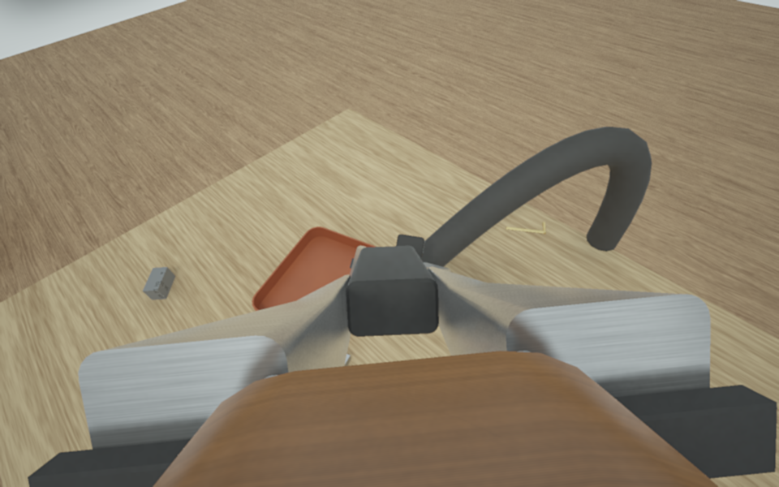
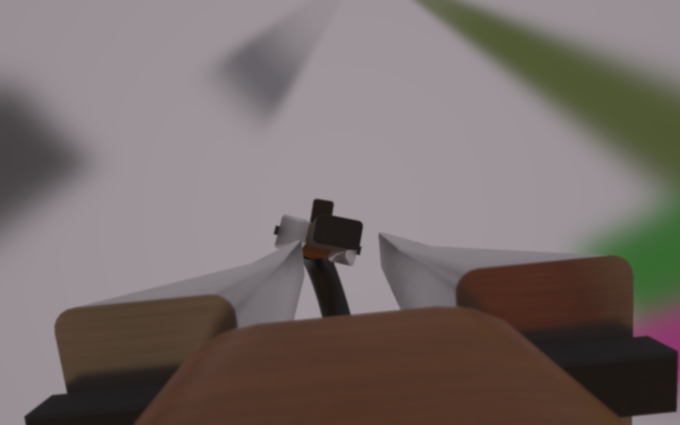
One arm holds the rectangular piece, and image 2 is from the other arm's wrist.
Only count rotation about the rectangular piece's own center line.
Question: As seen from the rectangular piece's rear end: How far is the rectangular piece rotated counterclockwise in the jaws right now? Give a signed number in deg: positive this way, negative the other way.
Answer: -3
